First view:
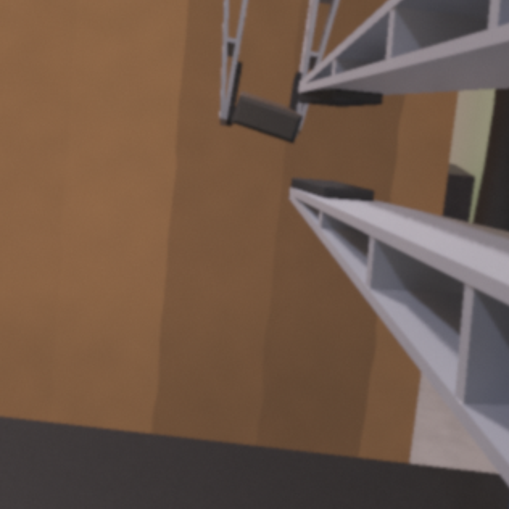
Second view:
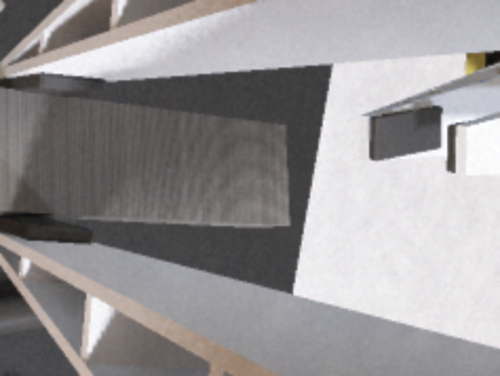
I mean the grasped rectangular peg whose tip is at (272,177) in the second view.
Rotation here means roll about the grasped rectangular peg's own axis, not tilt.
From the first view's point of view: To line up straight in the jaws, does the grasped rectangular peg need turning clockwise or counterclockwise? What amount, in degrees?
9.0° counterclockwise

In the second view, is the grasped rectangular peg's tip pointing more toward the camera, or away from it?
away

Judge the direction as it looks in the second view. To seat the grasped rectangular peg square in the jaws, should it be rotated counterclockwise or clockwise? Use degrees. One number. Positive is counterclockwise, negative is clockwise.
-9.0

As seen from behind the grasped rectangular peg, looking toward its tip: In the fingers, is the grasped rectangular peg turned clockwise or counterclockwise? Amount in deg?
9.0° counterclockwise
